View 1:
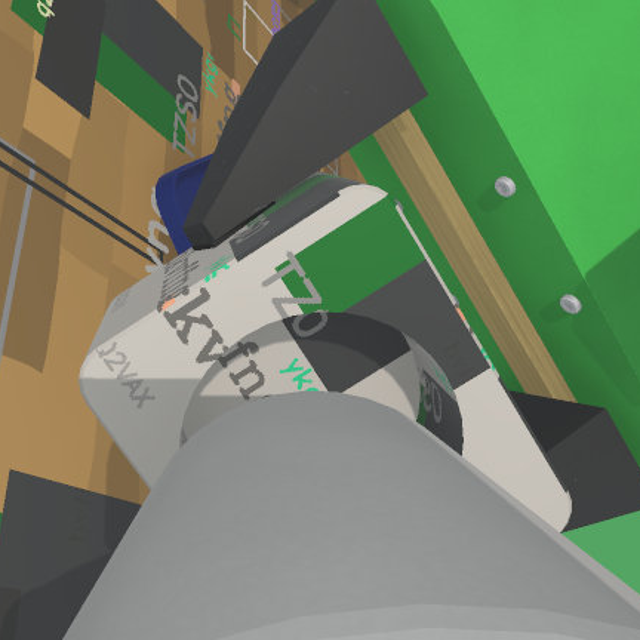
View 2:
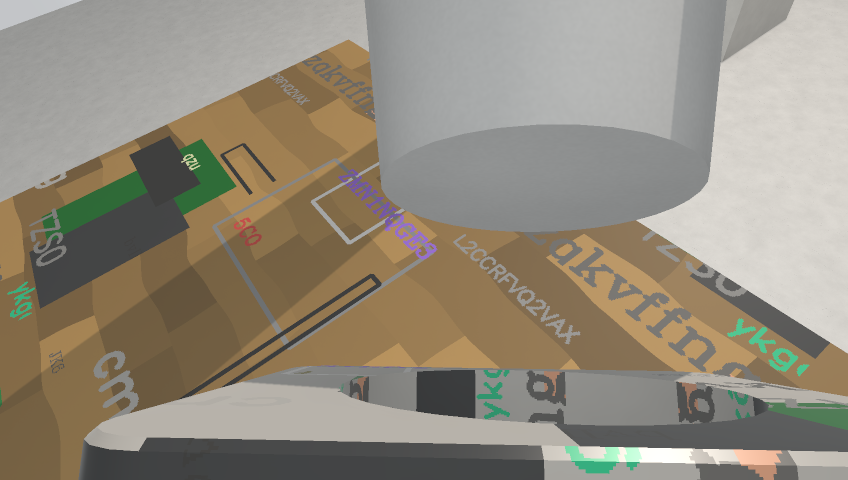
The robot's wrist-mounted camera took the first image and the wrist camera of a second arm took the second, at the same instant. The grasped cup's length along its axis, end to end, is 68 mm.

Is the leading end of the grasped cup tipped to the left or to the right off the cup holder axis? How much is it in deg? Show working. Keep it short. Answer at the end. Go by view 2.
Leading end at (533,194)
30 mm back along its center line: (532,44)
If it were straight, that would be at (529,39)
The difference has a component of 3.9 px to the right
At about 5.45 px/mm, that's 3.9 / 5.45 = 0.7 mm
Its back end leans asin(0.7 / 30) = 1° that way, so its leading end points to the left
Final answer: 1° left
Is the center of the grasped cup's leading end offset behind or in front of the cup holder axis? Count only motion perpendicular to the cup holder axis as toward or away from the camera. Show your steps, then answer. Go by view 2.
View 2: leading end at (533,194), cup holder at (534,386)
View 1: leading end at (310,552), cup holder at (321,450)
Let g be the gap along the axis, d the offset away from view 2's camera, and s the offset to the right in view 2
s ≈ 0.7 mm
In view 2 it looks 32.6 mm out along the axis: 0.99 g + 0.11 d = 32.6
In view 1 it looks -8.0 mm across the axis (right is positive): -1.0 d + 0.02 s = -8.0
Solving: g = 32.0 mm, d = 8.0 mm
Final answer: behind
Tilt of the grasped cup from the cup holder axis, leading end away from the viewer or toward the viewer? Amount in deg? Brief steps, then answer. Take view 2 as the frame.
If it were straight, the grasped cup would be seen about 105° from end-on
It's seen about 109° from end-on
Its back end leans 109 - 105 = 4° away from the viewer, so its leading end points toward the viewer
Final answer: 4° toward
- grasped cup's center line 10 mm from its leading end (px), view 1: (318,591)
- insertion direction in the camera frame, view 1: [-0.03, -0.21, 0.98]
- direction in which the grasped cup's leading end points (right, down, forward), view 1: [0.03, -0.20, 0.98]
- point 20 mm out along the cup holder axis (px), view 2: (530,254)
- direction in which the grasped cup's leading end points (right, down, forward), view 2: [-0.05, 0.97, -0.23]
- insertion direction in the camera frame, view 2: [-0.01, 0.98, -0.18]
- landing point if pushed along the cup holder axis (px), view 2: (538,381)
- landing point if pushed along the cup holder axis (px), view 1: (283,461)
